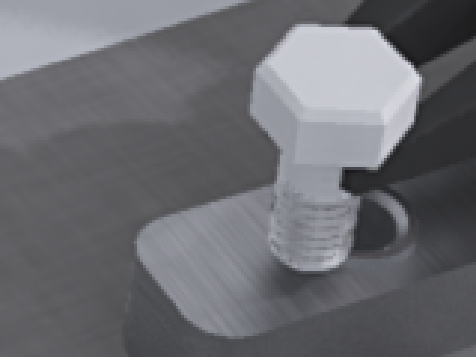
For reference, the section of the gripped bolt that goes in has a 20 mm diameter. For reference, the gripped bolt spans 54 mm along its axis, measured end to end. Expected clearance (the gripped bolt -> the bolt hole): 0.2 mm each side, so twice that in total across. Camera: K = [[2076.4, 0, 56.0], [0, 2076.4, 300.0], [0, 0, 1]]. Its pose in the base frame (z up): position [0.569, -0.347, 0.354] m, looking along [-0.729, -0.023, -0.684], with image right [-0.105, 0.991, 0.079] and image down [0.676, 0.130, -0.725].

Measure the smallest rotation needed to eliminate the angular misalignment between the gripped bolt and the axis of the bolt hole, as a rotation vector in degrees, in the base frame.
[-2, -4, 0]
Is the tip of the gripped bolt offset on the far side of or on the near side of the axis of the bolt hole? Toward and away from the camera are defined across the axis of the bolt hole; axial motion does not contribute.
Near side
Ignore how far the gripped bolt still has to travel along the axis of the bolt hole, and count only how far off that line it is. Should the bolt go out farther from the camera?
Yes
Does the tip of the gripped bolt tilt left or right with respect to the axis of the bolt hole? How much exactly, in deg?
Right, 1°
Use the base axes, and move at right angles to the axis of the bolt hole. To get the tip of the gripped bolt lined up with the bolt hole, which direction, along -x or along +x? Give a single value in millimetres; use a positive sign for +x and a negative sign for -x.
-14.4
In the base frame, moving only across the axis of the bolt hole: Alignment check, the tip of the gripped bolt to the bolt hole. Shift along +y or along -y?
+y
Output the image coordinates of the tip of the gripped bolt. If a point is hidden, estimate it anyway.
(308, 243)
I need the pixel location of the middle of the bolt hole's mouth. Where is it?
(357, 217)
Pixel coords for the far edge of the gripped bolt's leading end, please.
(314, 216)
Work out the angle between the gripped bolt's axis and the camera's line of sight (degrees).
45°
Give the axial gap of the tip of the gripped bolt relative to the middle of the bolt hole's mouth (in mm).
2.2 mm
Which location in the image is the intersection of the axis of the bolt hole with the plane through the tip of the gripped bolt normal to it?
(358, 210)
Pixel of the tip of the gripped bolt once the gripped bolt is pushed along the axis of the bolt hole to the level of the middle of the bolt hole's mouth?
(307, 250)
